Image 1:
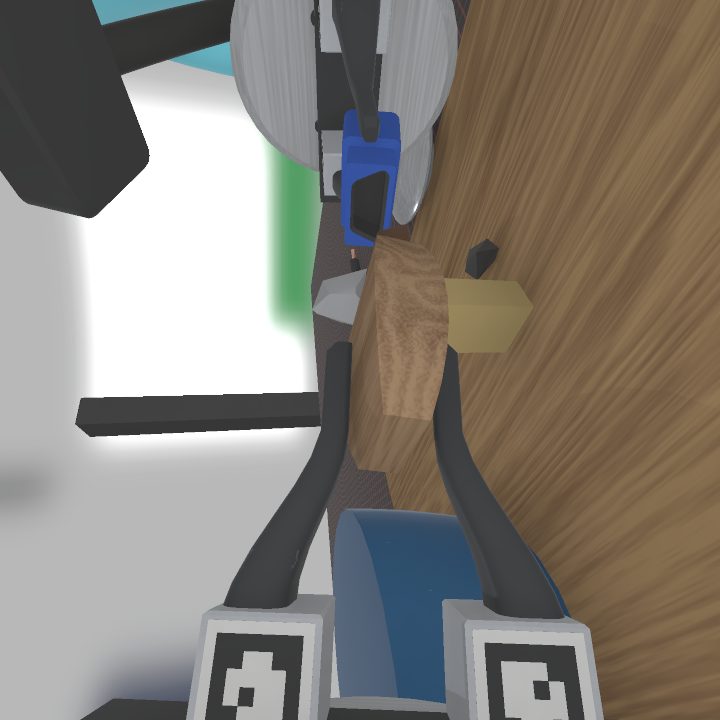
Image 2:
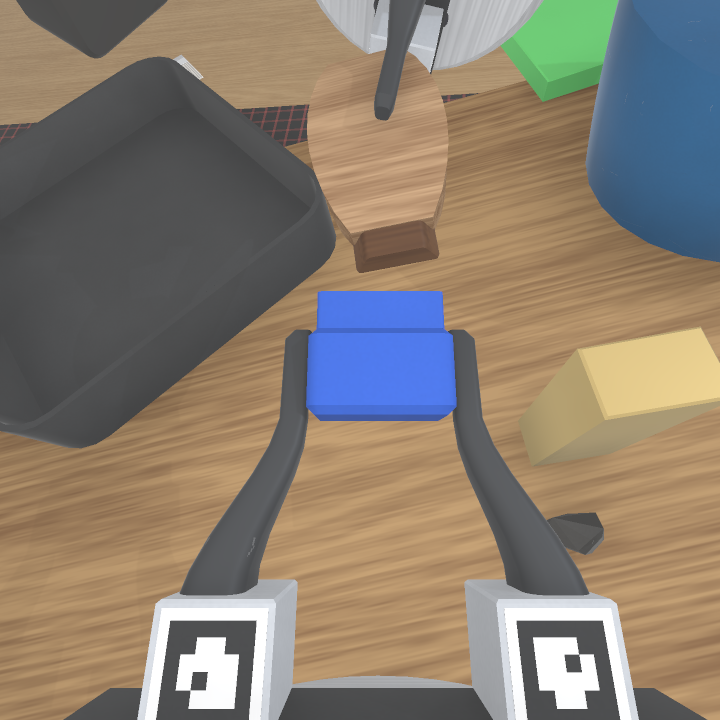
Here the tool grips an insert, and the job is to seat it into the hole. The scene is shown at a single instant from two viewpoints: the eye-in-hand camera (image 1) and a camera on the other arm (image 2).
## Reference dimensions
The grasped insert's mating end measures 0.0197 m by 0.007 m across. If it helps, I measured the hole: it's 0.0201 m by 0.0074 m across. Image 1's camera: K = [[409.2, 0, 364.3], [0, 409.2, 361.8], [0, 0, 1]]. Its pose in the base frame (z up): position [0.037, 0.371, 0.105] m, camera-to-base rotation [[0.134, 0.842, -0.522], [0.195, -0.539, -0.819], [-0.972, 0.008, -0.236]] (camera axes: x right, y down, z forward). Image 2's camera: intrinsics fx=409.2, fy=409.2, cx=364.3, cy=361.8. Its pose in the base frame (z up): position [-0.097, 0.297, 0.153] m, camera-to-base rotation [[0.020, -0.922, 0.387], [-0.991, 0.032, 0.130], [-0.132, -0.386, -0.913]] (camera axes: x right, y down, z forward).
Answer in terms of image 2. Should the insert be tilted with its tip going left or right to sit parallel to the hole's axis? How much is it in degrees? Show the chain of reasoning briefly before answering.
Tip at [397, 259]
50 mm back along its center line: [368, 83]
If it were straight, that would be at [393, 82]
The difference has a component of 25.3 px left
At about 3.9 px/mm, that's 25.3 / 3.9 = 6.5 mm
Its rear end leans asin(6.5 / 50) = 7° that way, so its tip points right
So: left, 7 degrees

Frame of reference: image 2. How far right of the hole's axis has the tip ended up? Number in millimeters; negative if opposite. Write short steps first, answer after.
Tip at [397, 259], hole at [379, 302]
Gap along the axis ≈ 12.4 mm
Pushed straight in, it lands at [398, 310]
Its miss has a component of 18.8 px right
Scale that way ≈ 4.67 px/mm
Offset = 18.8 / 4.67 = 4.0 mm
So: 4.0

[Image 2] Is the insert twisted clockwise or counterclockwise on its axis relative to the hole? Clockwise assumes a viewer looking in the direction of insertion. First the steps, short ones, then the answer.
Across its tip, its midline runs from [357, 267] to [437, 251]
Matched to the hole, that would run from [356, 264] to [437, 254]
So it's rolled about 9° clockwise
So: clockwise

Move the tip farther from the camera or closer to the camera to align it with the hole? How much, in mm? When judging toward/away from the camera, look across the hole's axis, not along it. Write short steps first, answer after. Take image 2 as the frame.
Image 2: tip at [397, 259], hole at [379, 302]
Image 1: tip at [384, 255], hole at [368, 209]
Let g be the gap along the axis, d the offset away from image 2's camera, and s the offset to the right in image 2
s ≈ 4.0 mm
In image 2 it looks 9.7 mm out along the axis: 0.93 g - 0.38 d + 0.01 s = 9.7
In image 1 it looks 4.4 mm across the axis (right is positive): 0.99 d - 0.12 s = 4.4
Solving: g = 12.4 mm, d = 4.9 mm
So: closer, 4.9 mm
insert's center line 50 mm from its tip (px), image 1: [390, 422]
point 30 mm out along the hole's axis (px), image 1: [366, 293]
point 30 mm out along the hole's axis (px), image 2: [378, 179]
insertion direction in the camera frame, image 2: [0.00, 0.97, -0.24]
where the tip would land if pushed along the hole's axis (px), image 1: [383, 223]

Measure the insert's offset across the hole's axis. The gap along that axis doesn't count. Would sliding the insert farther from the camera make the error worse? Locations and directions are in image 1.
Yes

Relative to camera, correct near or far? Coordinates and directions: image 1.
Near
